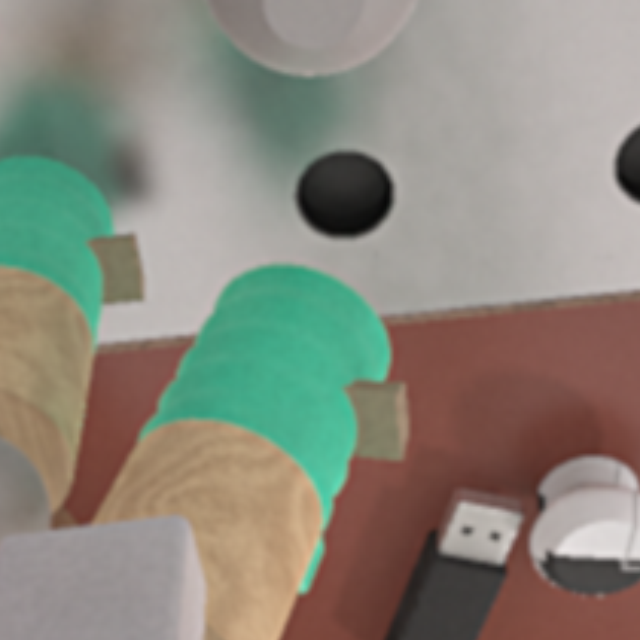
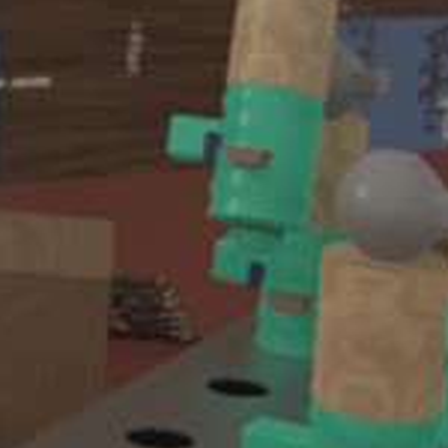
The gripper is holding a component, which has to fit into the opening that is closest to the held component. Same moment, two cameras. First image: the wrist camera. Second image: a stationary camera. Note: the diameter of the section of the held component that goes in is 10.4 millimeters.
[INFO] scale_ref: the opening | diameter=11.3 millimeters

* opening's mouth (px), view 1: (344, 195)
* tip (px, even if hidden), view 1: (313, 312)
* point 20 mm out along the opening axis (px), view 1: (351, 283)
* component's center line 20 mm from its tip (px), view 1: (257, 429)
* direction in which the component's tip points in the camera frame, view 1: [0.30, -0.63, 0.72]
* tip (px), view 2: (254, 251)
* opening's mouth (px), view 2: (237, 387)
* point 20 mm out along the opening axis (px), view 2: (245, 280)
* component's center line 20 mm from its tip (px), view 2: (268, 146)
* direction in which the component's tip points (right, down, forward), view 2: [-0.17, 0.93, -0.31]
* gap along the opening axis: 24.7 mm
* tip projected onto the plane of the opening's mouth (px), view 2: (243, 382)
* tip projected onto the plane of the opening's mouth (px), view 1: (309, 202)
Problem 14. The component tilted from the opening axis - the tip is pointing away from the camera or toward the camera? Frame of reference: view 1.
toward
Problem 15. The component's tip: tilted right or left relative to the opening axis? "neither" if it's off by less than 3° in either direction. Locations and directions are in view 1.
right
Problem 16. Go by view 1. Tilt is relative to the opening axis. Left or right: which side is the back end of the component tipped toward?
Left
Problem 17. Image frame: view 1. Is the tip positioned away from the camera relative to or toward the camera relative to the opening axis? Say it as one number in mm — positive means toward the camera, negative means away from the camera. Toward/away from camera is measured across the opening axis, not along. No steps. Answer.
-0.6
